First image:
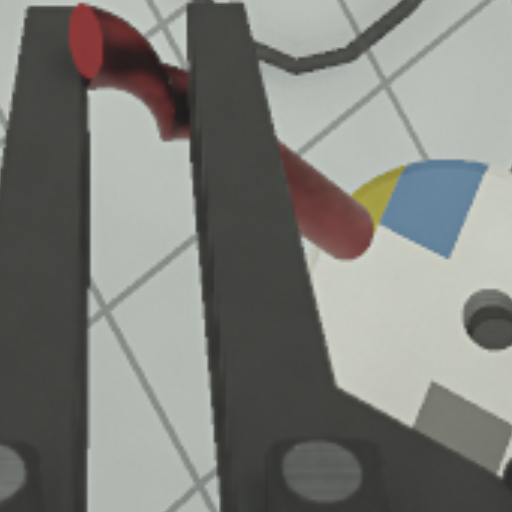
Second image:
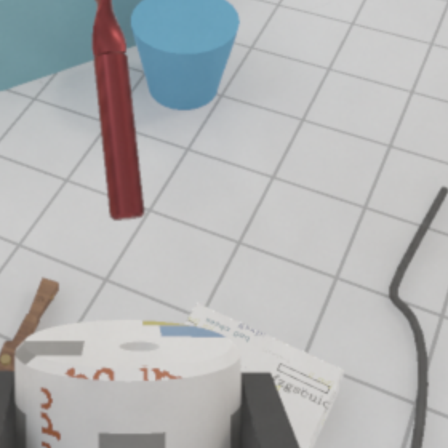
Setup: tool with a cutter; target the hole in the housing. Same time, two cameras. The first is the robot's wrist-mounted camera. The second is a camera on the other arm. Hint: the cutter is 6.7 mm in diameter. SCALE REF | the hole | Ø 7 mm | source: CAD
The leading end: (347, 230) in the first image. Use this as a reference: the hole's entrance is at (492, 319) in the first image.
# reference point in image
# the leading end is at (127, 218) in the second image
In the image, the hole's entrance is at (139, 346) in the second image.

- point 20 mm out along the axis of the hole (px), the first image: (483, 282)
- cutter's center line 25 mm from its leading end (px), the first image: (272, 176)
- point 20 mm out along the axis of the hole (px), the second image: (139, 228)
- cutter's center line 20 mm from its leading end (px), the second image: (116, 114)
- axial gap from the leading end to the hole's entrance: 20.1 mm
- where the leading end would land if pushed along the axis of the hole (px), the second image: (128, 326)
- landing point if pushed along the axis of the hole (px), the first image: (365, 271)
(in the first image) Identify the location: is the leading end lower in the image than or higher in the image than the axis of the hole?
higher
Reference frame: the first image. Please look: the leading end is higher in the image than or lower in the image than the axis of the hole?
higher
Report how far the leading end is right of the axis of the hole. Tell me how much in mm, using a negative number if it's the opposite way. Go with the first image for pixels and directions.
-14.3
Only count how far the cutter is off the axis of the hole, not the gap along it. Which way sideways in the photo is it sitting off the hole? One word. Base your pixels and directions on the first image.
left
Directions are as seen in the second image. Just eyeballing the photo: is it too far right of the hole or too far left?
It's too far left.
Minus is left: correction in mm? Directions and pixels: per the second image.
2.0 mm
